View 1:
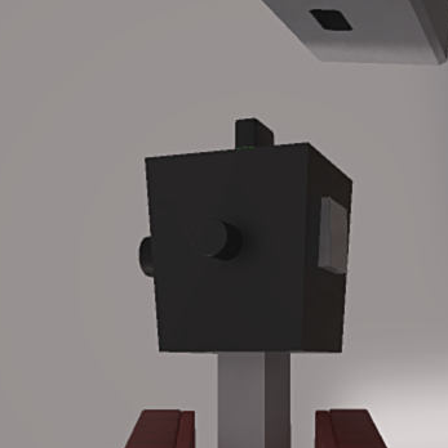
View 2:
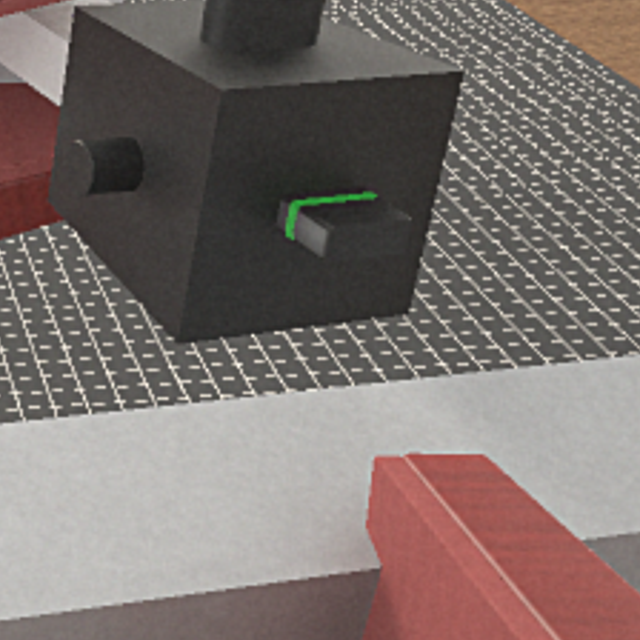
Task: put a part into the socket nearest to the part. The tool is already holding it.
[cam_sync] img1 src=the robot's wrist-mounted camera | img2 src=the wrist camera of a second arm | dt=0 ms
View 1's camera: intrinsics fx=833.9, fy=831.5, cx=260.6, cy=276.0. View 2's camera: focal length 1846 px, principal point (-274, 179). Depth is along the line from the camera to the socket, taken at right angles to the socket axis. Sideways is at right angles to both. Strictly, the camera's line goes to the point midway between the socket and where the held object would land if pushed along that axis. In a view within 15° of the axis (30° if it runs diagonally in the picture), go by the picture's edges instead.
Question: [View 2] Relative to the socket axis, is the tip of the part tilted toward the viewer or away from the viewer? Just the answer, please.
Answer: toward
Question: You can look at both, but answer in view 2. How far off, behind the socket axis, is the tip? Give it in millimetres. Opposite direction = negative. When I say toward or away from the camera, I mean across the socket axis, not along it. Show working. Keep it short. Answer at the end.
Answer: View 2: tip at (368, 240), socket at (507, 448)
View 1: tip at (255, 126), socket at (331, 20)
Let g be the gap along the axis, d the offset away from view 2's camera, and s the offset to the right in view 2
s ≈ 2.8 mm
In view 2 it looks 16.7 mm out along the axis: 0.82 g - 0.57 d + 0.01 s = 16.7
In view 1 it looks -8.1 mm across the axis (right is positive): 0.85 d - 0.52 s = -8.1
Solving: g = 14.9 mm, d = -7.8 mm
Final answer: -7.8
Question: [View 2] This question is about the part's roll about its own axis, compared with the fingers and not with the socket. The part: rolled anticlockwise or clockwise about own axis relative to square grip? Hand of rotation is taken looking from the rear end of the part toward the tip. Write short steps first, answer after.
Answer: Across its tip, its midline runs from (365, 258) to (372, 222)
Square in the fingers, that would run from (371, 256) to (366, 224)
So it's rolled about 21° anticlockwise
Final answer: anticlockwise
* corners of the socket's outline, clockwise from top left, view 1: (308, 9), (338, 9), (353, 30), (325, 30)
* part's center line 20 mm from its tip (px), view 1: (255, 281)
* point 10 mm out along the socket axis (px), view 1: (322, 97)
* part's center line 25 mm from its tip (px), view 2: (179, 114)
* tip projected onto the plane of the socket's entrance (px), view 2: (492, 368)
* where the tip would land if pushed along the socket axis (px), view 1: (269, 9)
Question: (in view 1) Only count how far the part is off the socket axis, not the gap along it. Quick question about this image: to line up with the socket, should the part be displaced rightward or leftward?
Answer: It should be displaced rightward.
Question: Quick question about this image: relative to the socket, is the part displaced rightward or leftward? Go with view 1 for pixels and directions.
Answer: It's displaced leftward.
